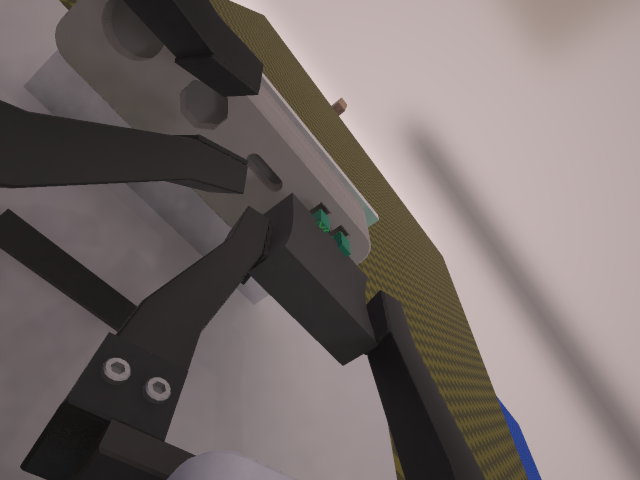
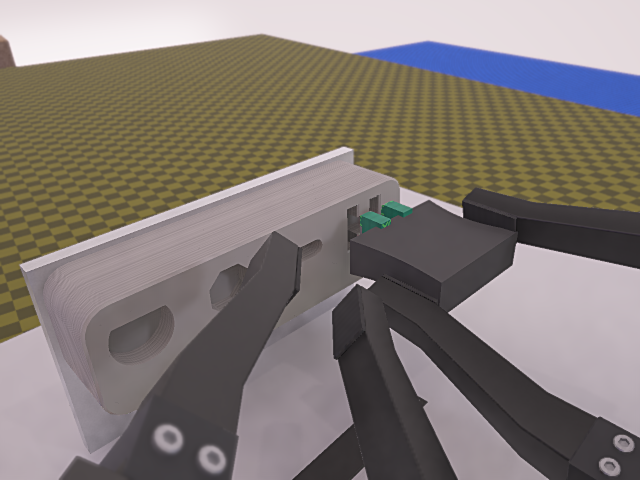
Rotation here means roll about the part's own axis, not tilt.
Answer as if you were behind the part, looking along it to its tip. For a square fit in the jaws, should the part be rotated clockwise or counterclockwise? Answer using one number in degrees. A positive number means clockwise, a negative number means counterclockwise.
-15
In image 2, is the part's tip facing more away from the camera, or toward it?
away
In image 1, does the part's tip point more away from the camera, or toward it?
away
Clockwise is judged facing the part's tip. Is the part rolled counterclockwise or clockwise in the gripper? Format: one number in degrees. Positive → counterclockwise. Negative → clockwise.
15
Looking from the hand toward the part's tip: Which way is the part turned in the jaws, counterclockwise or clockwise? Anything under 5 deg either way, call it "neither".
clockwise
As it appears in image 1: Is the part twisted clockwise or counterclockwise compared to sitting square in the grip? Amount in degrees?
clockwise, 15 deg
